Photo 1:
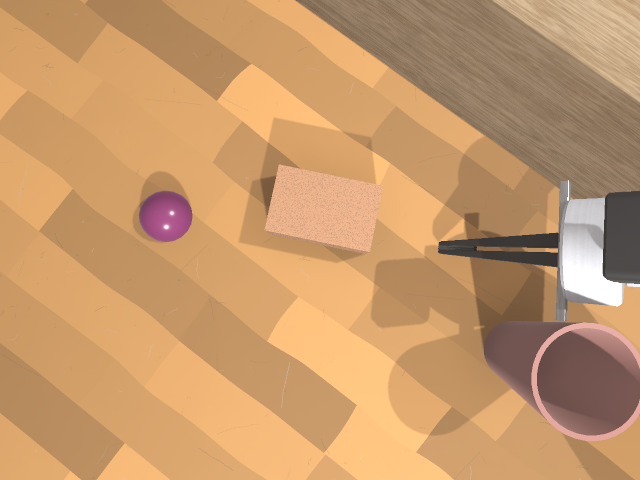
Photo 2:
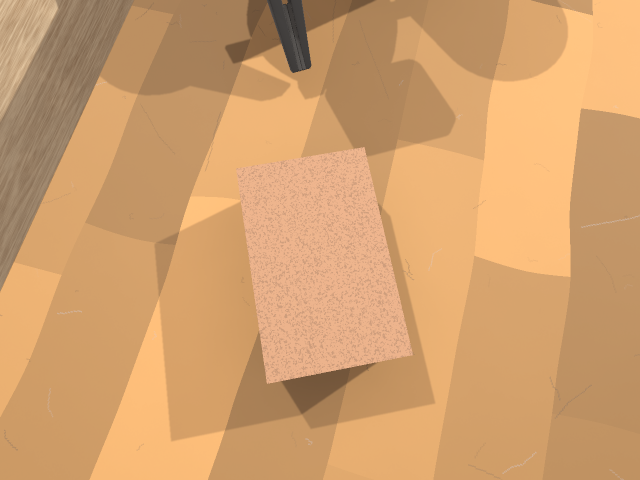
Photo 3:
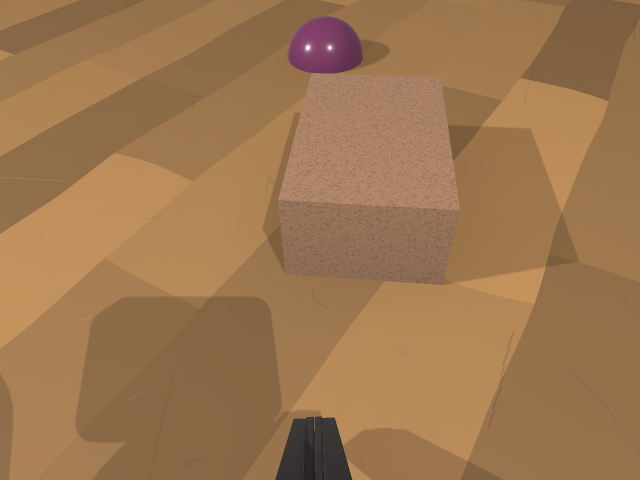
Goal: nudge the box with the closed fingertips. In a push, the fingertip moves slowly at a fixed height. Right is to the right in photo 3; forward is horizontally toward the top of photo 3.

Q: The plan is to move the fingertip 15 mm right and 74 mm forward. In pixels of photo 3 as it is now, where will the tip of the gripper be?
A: (356, 236)

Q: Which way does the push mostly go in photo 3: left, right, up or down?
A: up

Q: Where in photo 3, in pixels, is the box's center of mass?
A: (369, 167)

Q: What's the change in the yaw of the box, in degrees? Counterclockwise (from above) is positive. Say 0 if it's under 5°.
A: 0

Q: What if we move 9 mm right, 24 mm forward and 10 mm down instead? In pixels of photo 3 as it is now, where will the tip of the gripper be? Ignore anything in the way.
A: (344, 370)
